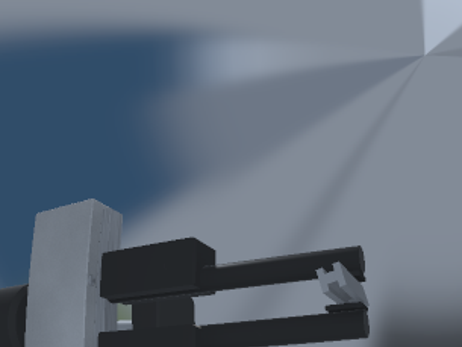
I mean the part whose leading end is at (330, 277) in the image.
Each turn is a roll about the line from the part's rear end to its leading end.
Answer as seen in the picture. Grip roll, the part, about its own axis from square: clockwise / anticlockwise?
Anticlockwise
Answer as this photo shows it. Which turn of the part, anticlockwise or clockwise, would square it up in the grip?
Clockwise
